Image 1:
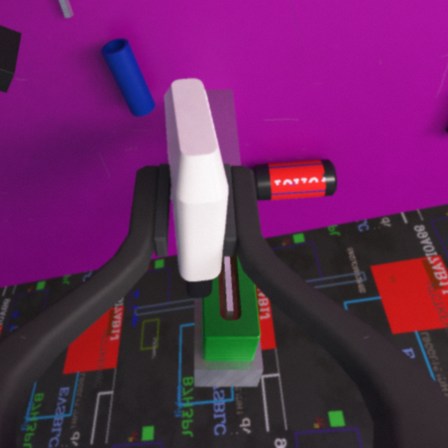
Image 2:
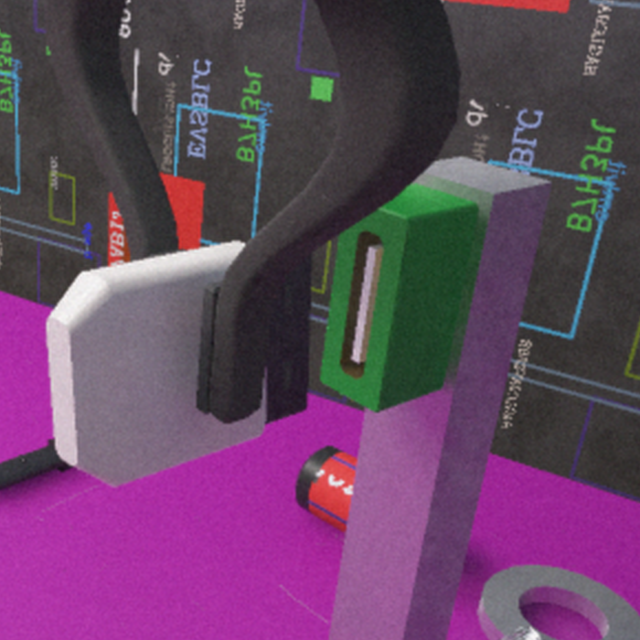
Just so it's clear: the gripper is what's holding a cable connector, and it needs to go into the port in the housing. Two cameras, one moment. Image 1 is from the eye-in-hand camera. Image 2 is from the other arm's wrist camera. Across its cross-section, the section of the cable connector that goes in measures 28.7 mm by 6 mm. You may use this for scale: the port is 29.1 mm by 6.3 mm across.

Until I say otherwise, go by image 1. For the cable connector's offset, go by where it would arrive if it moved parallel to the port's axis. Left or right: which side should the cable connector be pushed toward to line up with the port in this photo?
right
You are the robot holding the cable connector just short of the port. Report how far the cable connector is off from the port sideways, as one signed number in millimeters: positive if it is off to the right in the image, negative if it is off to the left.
-10.3 mm
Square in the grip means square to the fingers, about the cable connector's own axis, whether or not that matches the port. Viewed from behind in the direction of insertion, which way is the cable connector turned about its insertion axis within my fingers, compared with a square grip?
Anticlockwise
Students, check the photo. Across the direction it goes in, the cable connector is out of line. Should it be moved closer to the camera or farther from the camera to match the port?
Farther
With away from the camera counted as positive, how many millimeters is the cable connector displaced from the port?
-7.0 mm
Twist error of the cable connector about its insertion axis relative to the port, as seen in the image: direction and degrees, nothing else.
counterclockwise 7°
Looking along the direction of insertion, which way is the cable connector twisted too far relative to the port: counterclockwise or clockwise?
counterclockwise
